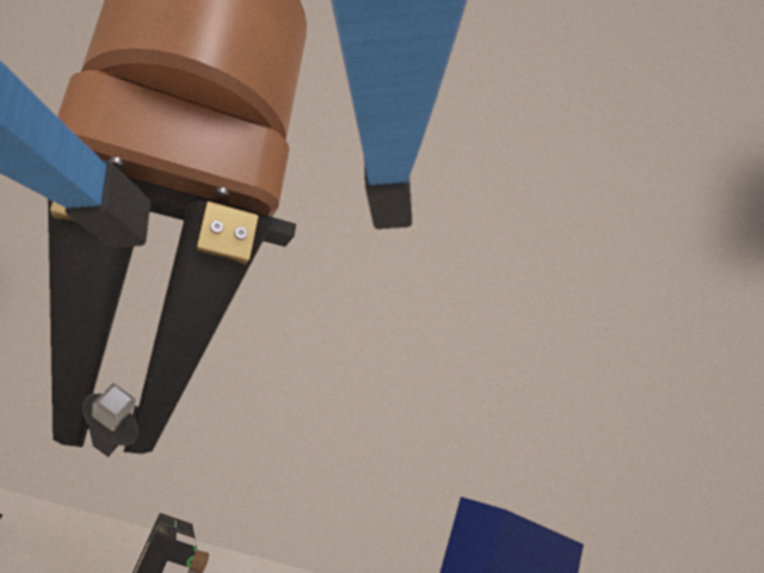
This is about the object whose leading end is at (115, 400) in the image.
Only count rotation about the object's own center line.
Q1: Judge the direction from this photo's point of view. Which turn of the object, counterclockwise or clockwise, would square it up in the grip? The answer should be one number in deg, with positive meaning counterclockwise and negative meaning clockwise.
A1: 28
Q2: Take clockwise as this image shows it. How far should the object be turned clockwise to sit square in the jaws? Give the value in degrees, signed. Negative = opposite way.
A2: -28
